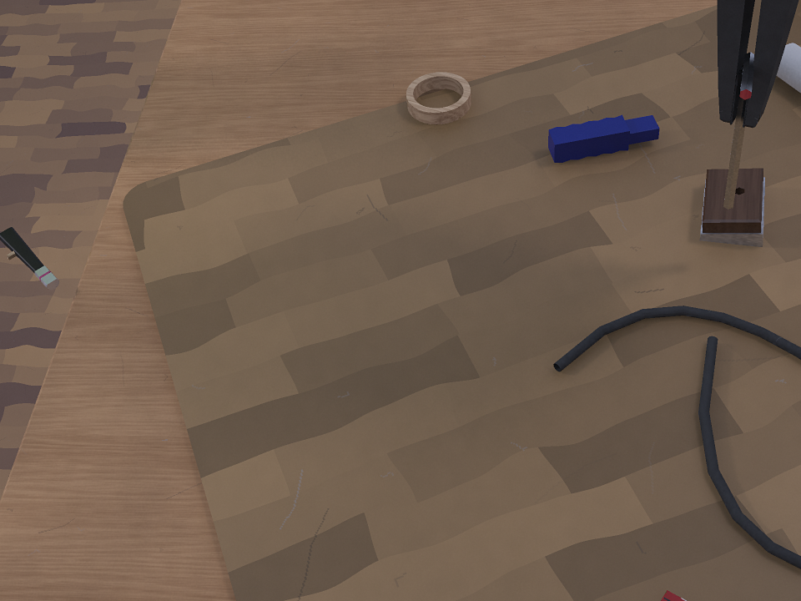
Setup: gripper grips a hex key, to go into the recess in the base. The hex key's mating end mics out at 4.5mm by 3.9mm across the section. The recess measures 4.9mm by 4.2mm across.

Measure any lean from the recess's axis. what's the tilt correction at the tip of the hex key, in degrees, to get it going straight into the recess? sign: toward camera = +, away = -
-6°
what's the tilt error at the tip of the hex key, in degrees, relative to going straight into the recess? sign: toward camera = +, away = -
+6°
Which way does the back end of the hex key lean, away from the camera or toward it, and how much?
Away from the camera, 6 degrees.
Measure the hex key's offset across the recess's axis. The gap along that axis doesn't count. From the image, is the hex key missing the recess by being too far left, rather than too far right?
Yes
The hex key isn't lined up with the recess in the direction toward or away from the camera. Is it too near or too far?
Too near
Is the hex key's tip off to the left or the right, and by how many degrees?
The left, 8°
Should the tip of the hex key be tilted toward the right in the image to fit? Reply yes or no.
yes
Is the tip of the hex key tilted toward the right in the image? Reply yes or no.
no
